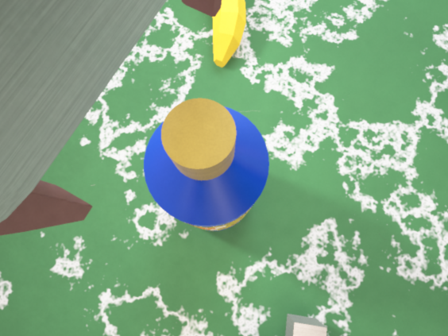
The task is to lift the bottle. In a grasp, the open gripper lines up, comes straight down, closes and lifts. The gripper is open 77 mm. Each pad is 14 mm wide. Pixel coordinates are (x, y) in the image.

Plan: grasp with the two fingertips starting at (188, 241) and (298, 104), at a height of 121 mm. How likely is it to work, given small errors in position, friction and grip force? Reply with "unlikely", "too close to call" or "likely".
unlikely
